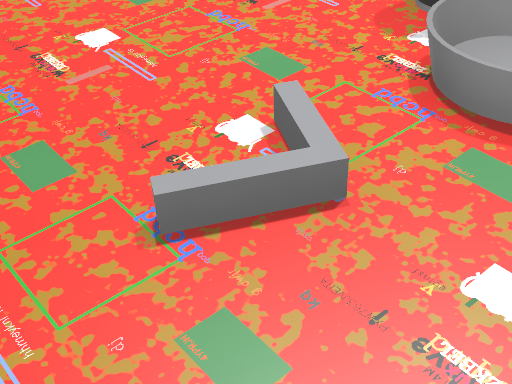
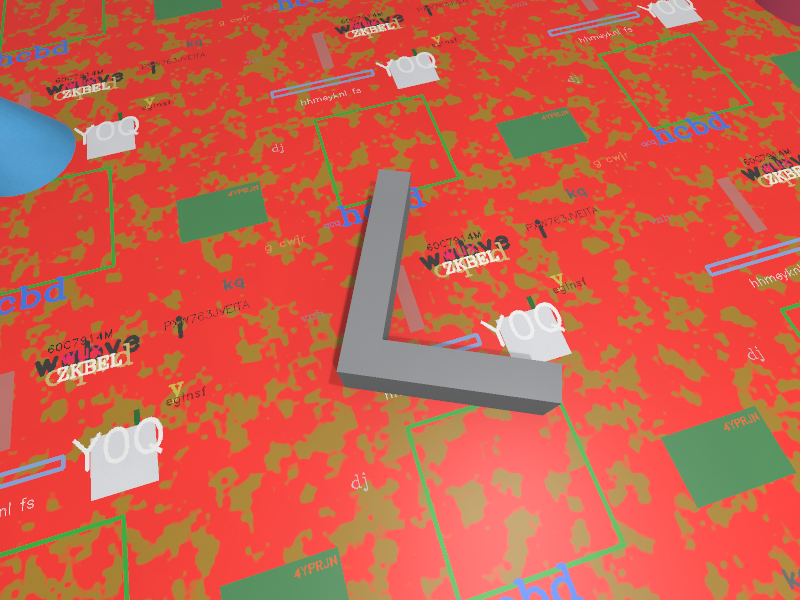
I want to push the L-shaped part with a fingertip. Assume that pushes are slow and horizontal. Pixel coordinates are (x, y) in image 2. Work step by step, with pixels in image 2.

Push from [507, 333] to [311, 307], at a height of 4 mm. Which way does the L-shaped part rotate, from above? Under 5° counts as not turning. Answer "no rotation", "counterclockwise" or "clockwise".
Center of mass: [412, 315]
Looking along the push, its line passes 1 mm right of the center of mass.
That leaves almost no lever to turn it.
Answer: no rotation
